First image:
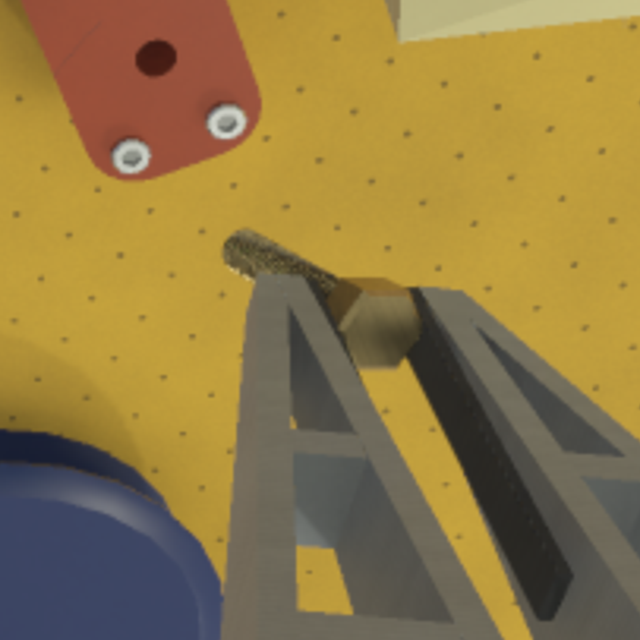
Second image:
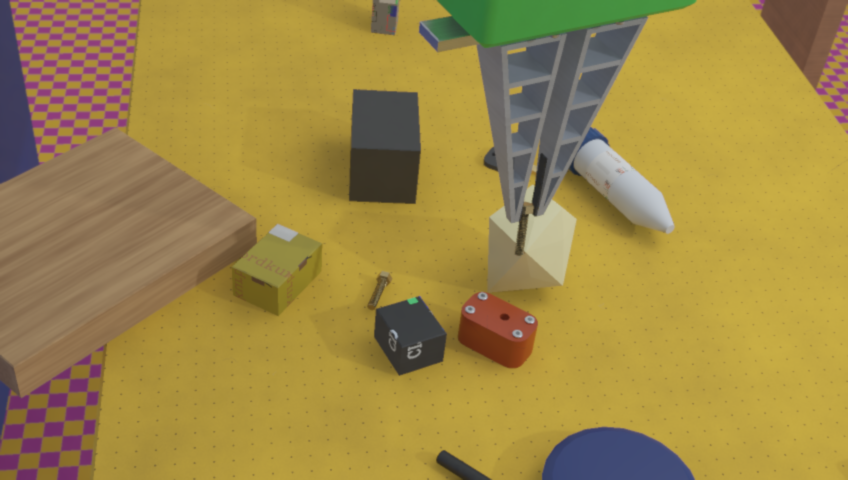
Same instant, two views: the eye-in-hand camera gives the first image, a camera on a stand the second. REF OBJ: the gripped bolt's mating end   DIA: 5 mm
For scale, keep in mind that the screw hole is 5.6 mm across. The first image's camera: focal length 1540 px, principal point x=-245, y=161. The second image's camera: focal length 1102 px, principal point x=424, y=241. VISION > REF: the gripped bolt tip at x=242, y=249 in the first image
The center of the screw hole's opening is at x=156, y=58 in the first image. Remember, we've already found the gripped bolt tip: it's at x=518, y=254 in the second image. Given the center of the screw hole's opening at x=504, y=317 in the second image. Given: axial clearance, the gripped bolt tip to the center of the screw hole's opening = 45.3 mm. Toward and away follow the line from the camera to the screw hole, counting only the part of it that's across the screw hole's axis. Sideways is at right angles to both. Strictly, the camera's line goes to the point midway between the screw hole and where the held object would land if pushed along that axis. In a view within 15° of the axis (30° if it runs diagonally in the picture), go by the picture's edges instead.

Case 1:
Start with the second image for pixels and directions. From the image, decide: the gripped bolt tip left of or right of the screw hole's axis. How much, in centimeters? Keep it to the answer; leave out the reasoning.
0.15 cm right
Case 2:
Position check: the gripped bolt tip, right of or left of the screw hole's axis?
right
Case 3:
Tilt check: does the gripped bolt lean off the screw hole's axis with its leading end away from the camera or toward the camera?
toward
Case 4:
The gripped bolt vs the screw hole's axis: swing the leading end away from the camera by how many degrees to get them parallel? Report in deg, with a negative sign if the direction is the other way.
21.8
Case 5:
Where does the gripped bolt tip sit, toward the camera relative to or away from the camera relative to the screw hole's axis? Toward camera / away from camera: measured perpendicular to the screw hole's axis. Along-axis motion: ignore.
away
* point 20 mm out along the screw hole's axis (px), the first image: x=183, y=132
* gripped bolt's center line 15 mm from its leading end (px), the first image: x=312, y=290
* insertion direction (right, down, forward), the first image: [0.05, -0.51, 0.86]
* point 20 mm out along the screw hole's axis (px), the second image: x=509, y=290
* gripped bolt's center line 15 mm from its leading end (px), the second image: x=522, y=227
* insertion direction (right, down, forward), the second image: [-0.08, 0.76, 0.65]
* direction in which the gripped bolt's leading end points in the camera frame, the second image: [-0.10, 0.94, 0.32]
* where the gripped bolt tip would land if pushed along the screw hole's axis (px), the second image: x=507, y=316
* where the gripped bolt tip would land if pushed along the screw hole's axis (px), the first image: x=168, y=61
